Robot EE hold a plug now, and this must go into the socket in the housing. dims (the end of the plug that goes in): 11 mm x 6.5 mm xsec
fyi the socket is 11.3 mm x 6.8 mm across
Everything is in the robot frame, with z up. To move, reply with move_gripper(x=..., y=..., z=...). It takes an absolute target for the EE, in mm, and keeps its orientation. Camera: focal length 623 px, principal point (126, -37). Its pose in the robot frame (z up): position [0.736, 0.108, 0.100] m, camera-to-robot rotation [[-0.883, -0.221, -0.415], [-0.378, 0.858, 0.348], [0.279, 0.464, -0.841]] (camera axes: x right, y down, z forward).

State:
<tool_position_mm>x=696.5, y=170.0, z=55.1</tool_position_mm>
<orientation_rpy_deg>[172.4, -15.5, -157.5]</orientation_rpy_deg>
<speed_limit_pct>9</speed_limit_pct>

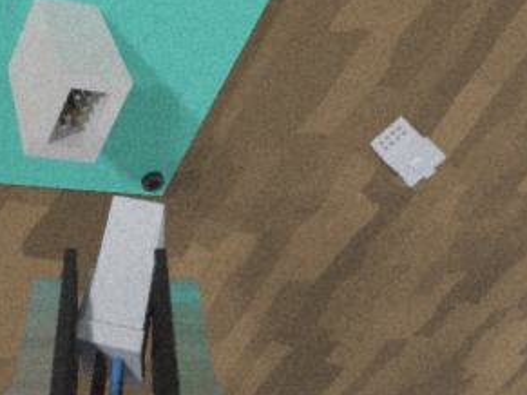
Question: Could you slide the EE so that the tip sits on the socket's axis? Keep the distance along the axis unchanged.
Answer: move_gripper(x=700.9, y=170.2, z=55.1)
